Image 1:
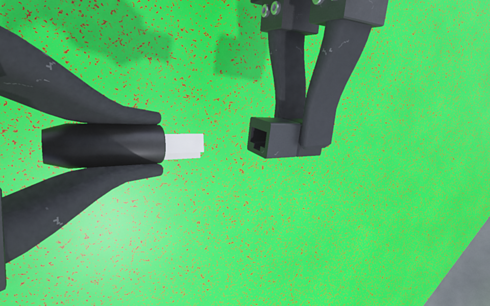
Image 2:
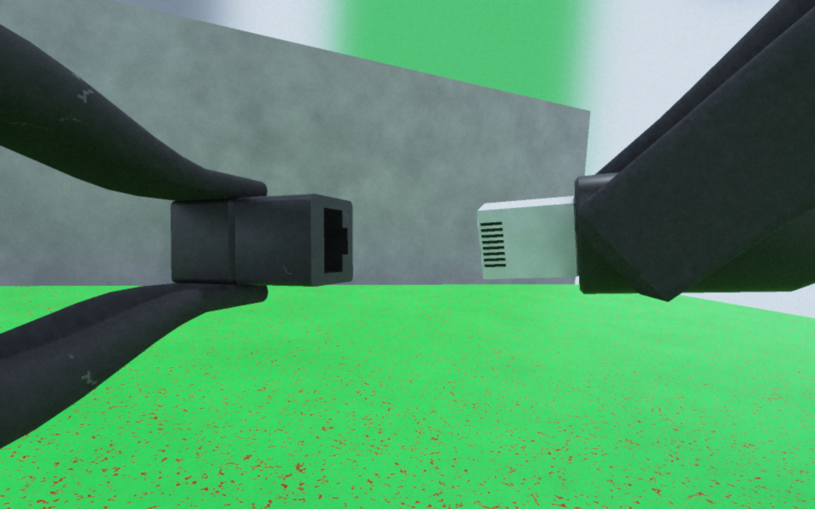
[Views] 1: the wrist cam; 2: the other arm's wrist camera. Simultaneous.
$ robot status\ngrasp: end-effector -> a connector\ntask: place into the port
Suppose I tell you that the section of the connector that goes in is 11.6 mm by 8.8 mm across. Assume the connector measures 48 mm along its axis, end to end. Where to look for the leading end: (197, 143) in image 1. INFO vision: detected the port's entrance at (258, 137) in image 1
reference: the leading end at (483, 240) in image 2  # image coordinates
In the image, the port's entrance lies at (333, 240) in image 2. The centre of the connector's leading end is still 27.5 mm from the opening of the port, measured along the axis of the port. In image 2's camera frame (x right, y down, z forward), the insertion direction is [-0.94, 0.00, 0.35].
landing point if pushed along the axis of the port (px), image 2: (339, 242)
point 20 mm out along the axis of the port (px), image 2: (436, 239)
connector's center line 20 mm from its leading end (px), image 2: (611, 233)
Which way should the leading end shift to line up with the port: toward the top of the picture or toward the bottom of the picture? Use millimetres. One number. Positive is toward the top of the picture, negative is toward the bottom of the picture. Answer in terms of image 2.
0.3
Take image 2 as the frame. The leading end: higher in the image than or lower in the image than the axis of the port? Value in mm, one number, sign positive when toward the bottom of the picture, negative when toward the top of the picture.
0.3
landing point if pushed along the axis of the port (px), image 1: (257, 142)
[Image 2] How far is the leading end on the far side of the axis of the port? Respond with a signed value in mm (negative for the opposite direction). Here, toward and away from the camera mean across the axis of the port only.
2.3
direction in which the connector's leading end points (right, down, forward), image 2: [-0.93, 0.04, 0.36]
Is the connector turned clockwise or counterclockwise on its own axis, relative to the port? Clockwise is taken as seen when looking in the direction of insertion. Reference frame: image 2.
counterclockwise
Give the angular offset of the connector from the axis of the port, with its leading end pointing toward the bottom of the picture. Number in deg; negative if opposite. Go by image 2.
2.5
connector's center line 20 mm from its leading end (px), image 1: (143, 144)
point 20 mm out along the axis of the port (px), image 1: (216, 137)
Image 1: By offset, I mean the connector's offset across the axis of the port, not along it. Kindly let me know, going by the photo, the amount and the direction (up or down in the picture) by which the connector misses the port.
Down, 2.2 mm
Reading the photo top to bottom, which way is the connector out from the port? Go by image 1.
Toward the bottom
